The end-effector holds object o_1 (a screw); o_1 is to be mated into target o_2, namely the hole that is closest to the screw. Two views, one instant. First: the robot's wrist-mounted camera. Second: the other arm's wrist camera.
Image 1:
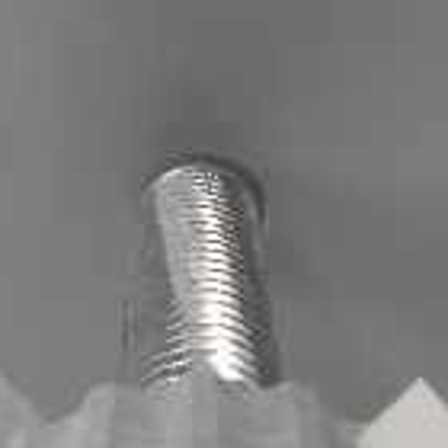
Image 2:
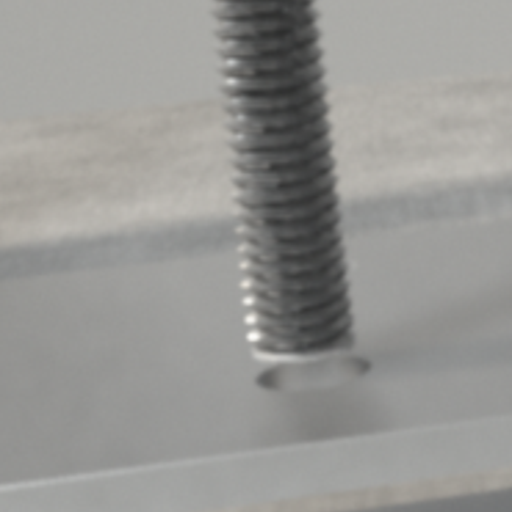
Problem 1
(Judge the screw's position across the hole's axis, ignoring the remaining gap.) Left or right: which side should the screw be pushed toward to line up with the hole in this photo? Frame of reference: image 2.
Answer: right
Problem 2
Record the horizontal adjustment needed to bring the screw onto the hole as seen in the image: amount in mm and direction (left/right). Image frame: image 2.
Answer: 1 mm right
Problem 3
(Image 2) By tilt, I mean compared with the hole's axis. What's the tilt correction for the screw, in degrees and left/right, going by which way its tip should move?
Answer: 1.7° right
